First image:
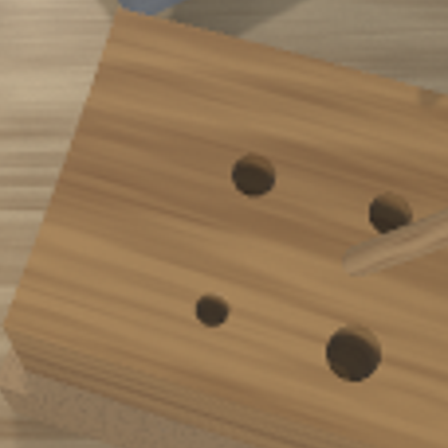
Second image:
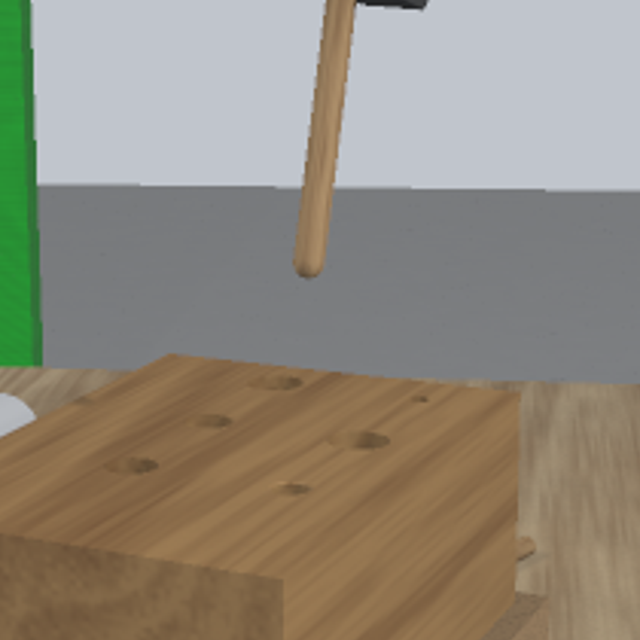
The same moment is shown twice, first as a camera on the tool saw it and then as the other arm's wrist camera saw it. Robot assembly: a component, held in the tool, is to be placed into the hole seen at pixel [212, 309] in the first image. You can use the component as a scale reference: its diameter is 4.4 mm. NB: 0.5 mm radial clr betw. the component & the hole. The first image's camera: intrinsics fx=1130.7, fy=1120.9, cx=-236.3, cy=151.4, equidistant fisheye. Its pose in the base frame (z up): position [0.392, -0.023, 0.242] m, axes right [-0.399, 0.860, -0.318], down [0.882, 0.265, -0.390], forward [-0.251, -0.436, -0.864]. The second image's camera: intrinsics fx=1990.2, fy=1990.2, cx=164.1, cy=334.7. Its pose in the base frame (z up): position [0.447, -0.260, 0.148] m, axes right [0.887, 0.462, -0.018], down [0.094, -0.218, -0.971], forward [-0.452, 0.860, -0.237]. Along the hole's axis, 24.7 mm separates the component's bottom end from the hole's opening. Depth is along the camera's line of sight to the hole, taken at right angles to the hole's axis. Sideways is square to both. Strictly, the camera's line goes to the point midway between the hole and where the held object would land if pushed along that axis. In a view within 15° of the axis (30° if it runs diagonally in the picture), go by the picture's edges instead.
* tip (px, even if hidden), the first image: [348, 264]
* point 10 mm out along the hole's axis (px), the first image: [216, 292]
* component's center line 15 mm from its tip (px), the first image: [412, 240]
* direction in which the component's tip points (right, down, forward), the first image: [-0.10, 0.29, 0.95]
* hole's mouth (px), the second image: [290, 488]
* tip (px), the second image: [306, 277]
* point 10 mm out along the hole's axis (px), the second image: [289, 415]
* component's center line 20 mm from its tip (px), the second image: [323, 139]
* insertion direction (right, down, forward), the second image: [0.02, 0.97, 0.24]
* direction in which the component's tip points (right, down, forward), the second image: [-0.13, 0.98, -0.18]
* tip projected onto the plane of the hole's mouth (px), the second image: [307, 448]
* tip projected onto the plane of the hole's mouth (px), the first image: [323, 311]
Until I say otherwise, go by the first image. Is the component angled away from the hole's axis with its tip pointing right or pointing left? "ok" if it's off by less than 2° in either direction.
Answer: left
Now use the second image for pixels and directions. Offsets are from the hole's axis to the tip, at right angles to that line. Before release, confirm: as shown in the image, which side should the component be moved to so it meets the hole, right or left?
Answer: Left
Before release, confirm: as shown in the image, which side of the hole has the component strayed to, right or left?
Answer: Right
